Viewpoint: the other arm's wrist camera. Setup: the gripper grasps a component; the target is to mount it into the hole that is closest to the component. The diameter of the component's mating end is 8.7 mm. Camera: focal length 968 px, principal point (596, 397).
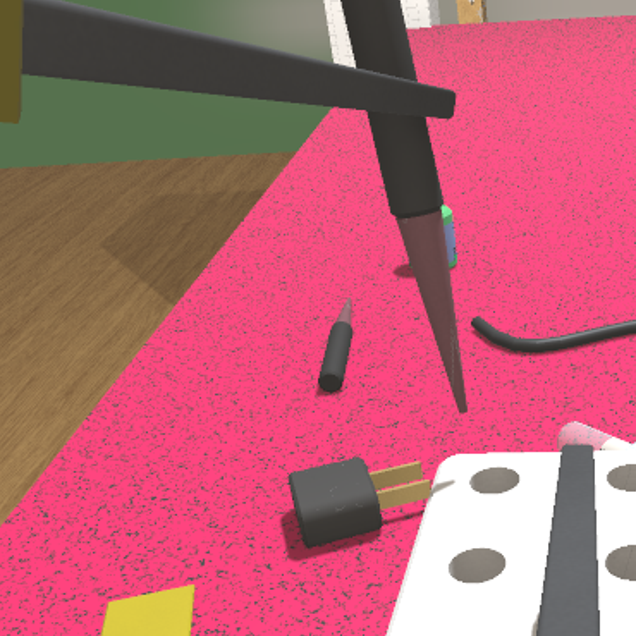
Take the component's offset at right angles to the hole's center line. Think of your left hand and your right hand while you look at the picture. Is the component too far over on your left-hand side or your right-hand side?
It's too far over on the left-hand side.

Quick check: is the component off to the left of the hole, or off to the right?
It's off to the left.

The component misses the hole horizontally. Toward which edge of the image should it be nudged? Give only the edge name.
right

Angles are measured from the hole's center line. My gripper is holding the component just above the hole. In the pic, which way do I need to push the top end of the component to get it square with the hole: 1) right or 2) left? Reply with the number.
1

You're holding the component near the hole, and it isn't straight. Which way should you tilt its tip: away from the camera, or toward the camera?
away

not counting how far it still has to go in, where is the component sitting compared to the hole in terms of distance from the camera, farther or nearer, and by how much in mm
farther, 5.7 mm

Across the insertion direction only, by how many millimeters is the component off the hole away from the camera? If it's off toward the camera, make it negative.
+5.7 mm

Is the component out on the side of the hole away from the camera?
Yes
